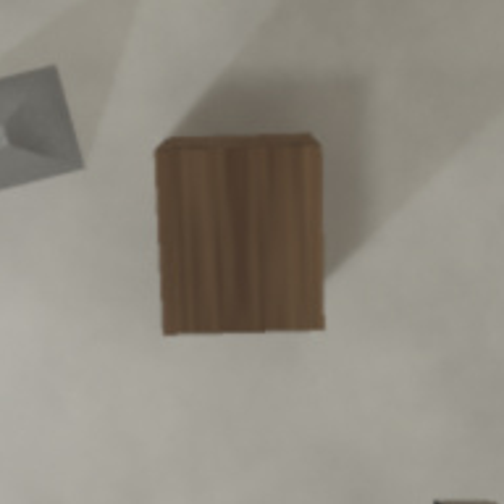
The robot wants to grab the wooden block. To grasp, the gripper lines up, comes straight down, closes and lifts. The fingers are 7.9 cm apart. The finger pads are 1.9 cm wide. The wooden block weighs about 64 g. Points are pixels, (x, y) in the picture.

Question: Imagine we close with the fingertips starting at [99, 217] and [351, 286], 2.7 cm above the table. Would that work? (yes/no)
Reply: yes
